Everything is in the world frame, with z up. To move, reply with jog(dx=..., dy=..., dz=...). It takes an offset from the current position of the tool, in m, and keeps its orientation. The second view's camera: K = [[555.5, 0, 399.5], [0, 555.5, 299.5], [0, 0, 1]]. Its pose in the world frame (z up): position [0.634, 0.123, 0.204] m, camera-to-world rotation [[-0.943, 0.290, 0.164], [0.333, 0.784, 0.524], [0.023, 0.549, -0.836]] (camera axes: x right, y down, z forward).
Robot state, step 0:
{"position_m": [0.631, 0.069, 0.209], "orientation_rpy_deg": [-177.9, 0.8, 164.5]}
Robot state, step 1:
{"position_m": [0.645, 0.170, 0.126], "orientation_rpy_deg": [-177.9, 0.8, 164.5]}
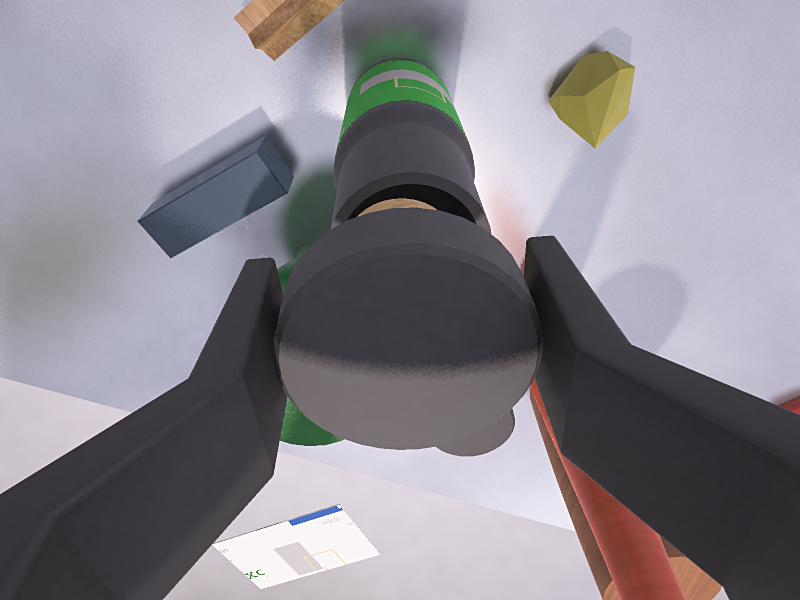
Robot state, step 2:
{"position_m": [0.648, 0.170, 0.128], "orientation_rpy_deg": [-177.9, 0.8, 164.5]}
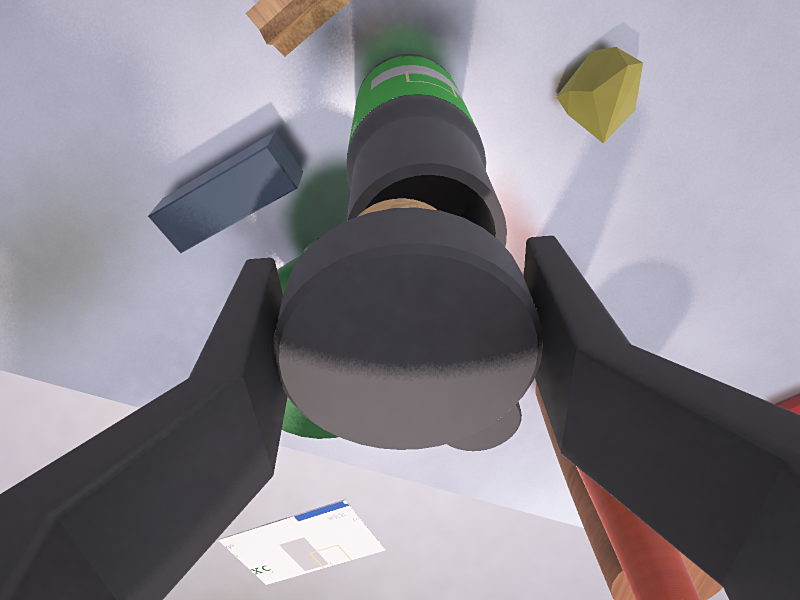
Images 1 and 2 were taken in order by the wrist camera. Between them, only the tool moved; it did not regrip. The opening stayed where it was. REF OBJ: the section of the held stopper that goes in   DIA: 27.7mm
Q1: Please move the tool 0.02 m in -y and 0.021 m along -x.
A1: jog(dx=-0.021, dy=-0.020, dz=0.000)
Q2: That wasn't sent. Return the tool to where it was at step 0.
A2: jog(dx=-0.017, dy=-0.101, dz=0.081)
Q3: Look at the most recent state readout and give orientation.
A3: [-177.9, 0.8, 164.5]
